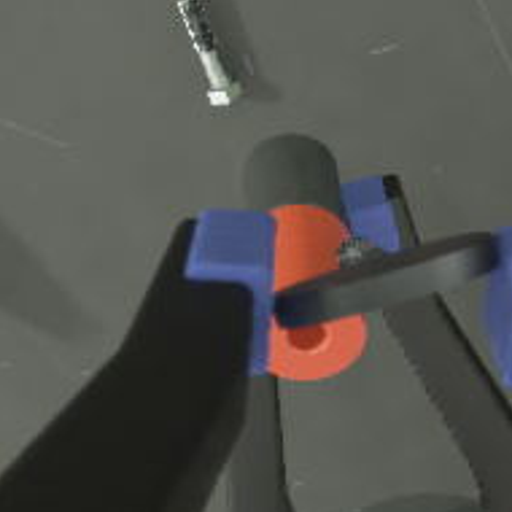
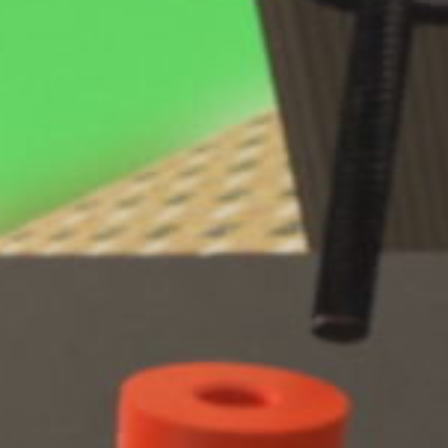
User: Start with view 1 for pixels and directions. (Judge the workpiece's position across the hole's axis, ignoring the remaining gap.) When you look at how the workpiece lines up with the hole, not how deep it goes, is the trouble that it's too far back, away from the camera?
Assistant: No

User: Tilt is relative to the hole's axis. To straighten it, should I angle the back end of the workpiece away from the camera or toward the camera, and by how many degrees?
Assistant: Away from the camera, 35 degrees

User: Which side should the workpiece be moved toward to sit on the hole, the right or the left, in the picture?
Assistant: left

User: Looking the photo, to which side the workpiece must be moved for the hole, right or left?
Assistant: Left
